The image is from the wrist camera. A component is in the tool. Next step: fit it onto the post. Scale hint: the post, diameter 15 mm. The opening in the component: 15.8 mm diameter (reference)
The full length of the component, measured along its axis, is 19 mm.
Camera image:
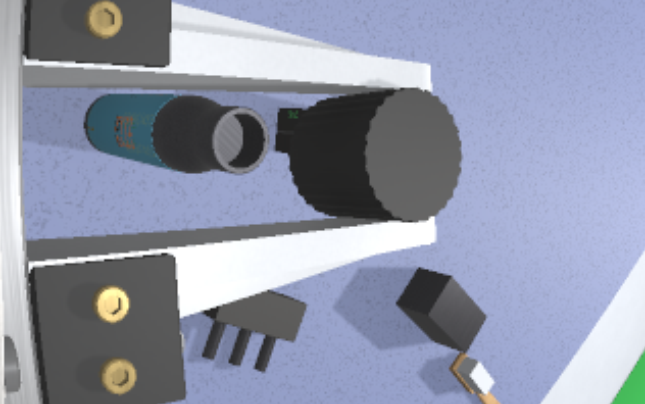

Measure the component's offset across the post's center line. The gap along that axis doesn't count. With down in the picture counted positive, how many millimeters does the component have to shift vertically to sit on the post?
-1 mm

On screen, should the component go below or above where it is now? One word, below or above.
above

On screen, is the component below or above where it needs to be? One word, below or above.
below

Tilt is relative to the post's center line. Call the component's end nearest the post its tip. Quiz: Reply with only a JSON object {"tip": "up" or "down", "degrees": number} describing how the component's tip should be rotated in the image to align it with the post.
{"tip": "up", "degrees": 6}

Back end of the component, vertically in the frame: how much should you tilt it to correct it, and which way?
6°, down

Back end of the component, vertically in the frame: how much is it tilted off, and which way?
6°, up

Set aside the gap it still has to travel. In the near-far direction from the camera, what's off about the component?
It's too near the camera.
